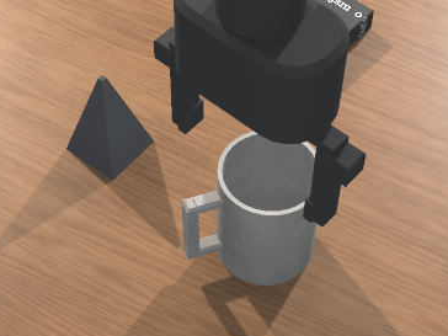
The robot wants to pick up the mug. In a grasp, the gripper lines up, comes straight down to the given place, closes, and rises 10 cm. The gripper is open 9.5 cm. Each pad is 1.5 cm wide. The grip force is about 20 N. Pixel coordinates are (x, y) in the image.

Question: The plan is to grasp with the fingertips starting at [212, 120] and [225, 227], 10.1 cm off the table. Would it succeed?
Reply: No.
